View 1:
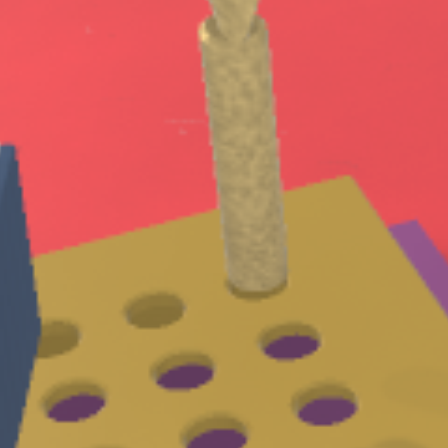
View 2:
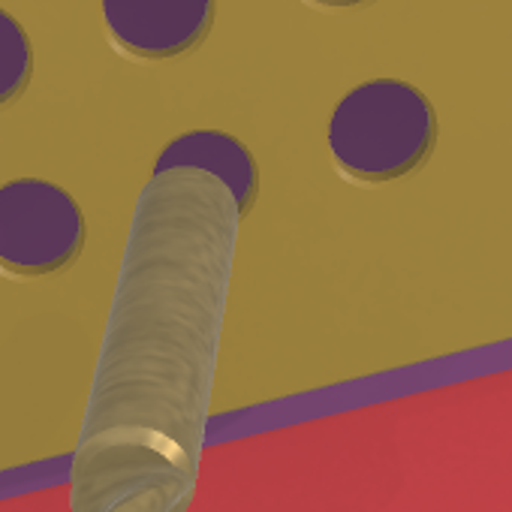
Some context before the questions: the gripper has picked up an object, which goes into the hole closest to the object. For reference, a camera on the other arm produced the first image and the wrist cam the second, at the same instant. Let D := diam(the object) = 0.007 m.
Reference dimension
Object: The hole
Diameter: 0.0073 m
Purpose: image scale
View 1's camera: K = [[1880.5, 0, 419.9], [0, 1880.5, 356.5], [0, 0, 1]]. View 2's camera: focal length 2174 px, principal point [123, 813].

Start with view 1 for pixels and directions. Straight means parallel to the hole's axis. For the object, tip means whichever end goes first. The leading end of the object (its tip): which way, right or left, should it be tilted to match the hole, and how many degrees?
Right, 1.7°

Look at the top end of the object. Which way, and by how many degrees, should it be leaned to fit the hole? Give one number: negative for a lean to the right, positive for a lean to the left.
+1.7°

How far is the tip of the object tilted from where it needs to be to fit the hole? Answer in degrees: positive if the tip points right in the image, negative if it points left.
-1.7°

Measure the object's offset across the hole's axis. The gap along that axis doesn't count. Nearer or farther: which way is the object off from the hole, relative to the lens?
Nearer

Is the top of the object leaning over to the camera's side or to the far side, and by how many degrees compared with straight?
To the camera's side, 8.0 degrees.

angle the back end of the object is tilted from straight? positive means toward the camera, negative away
+8.0°

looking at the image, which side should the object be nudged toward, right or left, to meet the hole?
right
